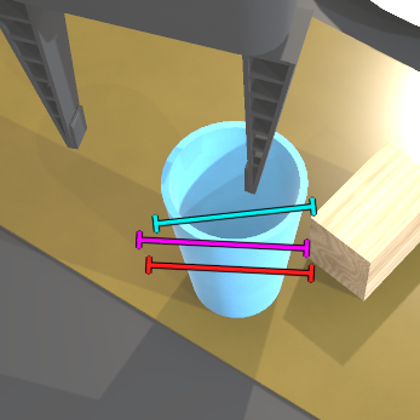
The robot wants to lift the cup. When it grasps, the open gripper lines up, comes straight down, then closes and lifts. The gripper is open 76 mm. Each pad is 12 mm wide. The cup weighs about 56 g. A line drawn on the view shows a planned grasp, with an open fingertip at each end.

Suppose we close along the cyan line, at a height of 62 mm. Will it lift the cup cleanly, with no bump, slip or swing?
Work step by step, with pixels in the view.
Open fingertips: (155, 223) and (313, 206)
Way in: clear.
The fingers overlap it by 33 mm from their tips.
Width at the pads: 63 mm
Once gripped, the pads press on it about 5° from head-on.
Weight: about 56 g
Center of mass: (236, 234), 2 mm horizontally from the middle of where it's gripped
The pads can hold that.
Answer: Yes
